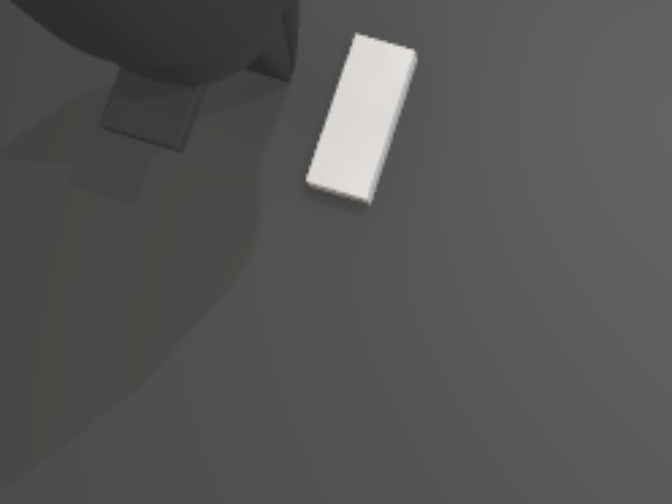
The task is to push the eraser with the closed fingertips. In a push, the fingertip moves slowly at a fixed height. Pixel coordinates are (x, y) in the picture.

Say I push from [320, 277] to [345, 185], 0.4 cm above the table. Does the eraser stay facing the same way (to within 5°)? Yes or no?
Yes
